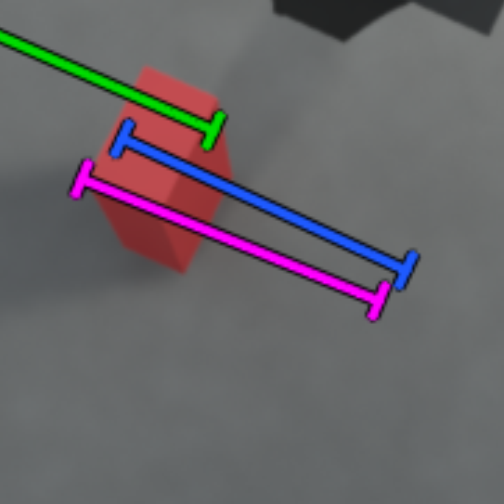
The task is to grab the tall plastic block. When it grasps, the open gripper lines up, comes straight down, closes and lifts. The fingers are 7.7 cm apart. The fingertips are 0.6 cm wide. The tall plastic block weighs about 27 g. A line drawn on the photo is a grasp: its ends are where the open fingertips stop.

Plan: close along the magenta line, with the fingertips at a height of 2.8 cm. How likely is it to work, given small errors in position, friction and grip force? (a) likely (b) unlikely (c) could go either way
a
